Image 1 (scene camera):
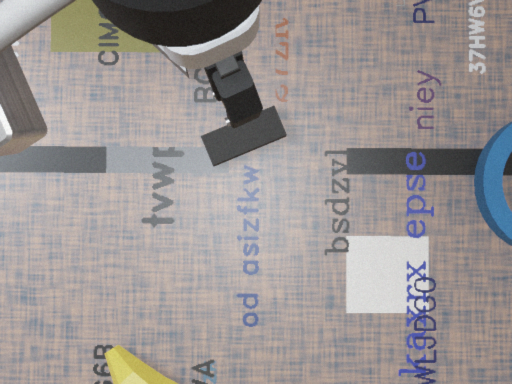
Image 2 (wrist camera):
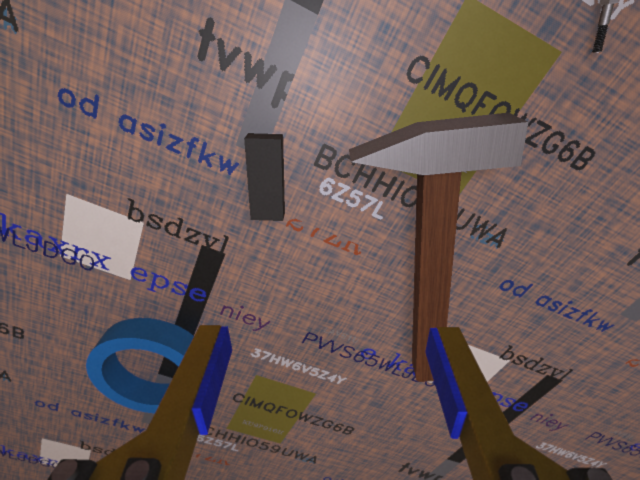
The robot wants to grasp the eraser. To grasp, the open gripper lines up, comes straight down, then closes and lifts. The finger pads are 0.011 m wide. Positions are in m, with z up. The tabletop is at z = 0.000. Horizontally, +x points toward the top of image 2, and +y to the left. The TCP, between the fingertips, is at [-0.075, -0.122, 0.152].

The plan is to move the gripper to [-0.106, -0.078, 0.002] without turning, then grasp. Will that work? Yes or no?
Yes

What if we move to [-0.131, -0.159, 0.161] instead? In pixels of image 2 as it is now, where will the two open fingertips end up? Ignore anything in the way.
[341, 462] and [510, 465]

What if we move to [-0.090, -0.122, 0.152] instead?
[236, 368] and [420, 370]

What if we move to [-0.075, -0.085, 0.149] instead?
[120, 330] and [311, 332]

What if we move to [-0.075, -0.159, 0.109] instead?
[340, 263] and [490, 263]
